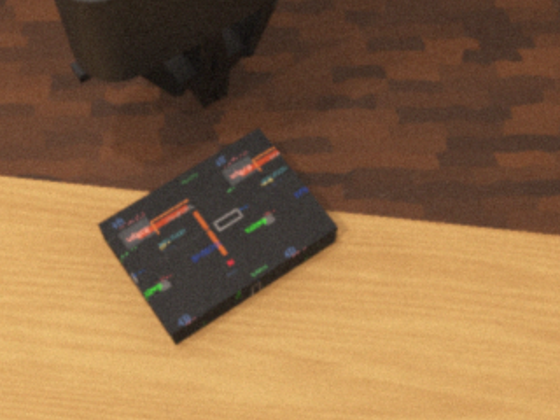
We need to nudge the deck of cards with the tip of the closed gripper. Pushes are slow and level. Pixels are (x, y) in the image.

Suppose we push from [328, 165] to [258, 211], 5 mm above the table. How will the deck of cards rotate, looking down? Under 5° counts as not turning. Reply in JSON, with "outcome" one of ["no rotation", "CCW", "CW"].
{"outcome": "no rotation"}
